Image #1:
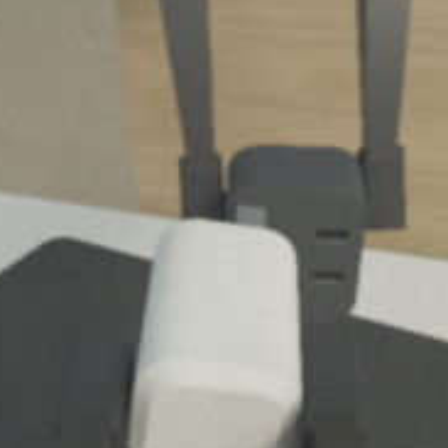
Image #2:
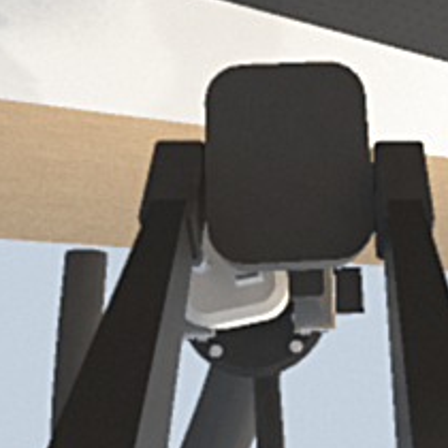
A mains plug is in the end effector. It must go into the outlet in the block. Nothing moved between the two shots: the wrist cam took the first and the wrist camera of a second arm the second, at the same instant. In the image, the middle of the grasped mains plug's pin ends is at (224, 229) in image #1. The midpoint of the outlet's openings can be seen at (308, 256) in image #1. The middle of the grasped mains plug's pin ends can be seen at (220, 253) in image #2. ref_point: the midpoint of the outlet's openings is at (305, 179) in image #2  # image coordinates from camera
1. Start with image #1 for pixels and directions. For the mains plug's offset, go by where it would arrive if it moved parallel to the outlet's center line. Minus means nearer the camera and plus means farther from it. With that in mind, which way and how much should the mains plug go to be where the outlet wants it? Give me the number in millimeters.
+15 mm
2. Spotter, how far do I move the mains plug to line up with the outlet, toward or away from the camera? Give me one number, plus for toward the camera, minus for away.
-15 mm
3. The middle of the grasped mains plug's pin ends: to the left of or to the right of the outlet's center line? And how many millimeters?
20 mm left
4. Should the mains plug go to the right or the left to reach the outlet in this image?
The right
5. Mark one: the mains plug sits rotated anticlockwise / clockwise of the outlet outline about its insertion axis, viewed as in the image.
clockwise
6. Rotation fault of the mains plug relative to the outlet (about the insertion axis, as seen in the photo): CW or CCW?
CW
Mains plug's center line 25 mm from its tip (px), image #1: (220, 300)
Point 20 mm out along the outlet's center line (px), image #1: (311, 310)
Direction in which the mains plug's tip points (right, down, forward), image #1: [0.01, -0.66, 0.75]
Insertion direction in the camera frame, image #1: [0.01, -0.66, 0.75]
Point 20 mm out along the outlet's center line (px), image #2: (303, 195)
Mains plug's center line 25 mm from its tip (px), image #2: (229, 263)
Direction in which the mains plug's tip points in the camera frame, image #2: [0.04, -0.26, -0.96]
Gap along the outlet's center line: 10 mm
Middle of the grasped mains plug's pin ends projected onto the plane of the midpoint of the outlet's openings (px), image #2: (217, 249)
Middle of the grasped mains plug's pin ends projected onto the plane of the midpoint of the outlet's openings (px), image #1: (225, 205)
